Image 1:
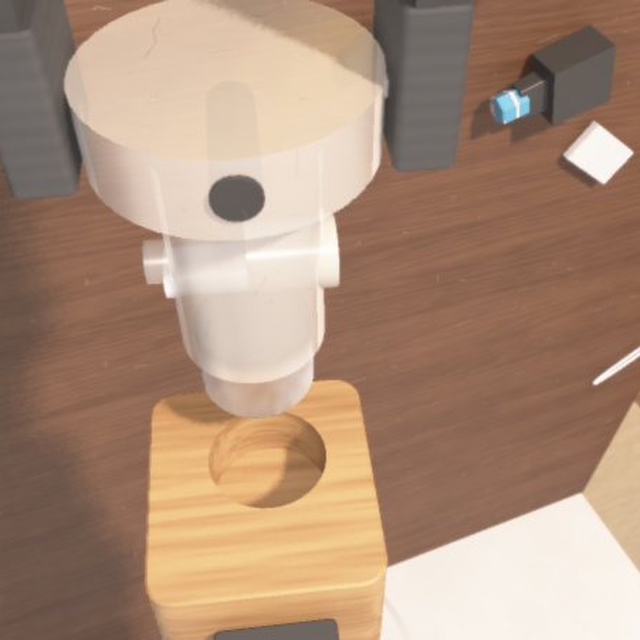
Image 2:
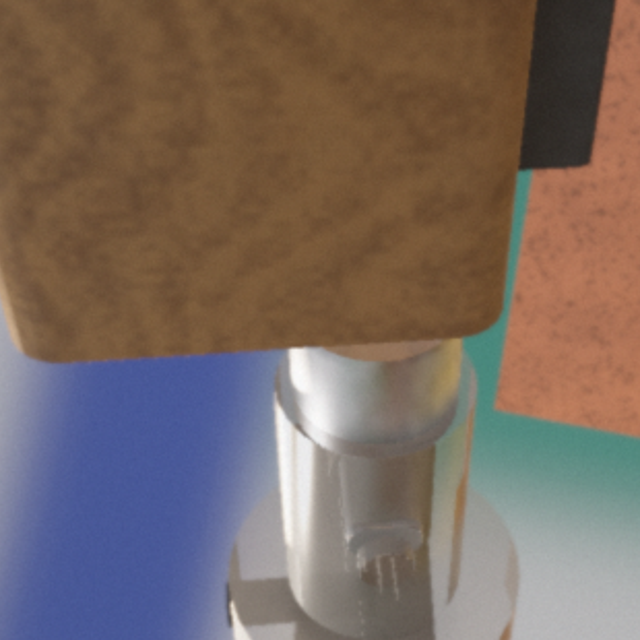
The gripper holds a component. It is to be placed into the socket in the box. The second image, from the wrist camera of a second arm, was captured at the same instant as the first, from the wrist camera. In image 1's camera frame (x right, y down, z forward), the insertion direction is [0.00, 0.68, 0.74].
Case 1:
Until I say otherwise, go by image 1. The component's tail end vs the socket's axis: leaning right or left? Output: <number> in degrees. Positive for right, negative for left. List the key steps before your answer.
Leading end at (258, 376)
50 mm back along its center line: (236, 158)
If it were straight, that would be at (236, 158)
The difference has a component of 0.0 px right
At about 6.81 px/mm, that's 0.0 / 6.81 = 0.0 mm
Its tail end leans asin(0.0 / 50) = 0° that way
Answer: 0
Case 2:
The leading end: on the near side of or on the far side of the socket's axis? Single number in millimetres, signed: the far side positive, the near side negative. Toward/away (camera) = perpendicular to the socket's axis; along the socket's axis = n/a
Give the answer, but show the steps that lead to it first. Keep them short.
Image 1: leading end at (258, 376), socket at (267, 457)
Image 2: leading end at (376, 302), socket at (304, 199)
Let g be the gap along the axis, d the offset away from image 1's camera, and s the offset to the right in image 1
s ≈ -0.1 mm
In image 1 it looks 15.2 mm out along the axis: 0.57 g + 0.82 d = 15.2
In image 2 it looks 12.1 mm out along the axis: 0.79 g - 0.01 d - 0.61 s = 12.1
Solving: g = 15.3 mm, d = 7.9 mm
Answer: 7.9
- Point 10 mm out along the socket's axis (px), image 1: (264, 426)
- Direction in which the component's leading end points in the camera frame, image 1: [0.00, 0.68, 0.74]
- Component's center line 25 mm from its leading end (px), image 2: (375, 442)
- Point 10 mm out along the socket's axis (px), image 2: (307, 270)
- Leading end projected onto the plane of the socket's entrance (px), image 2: (377, 197)
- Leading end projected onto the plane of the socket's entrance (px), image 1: (263, 425)
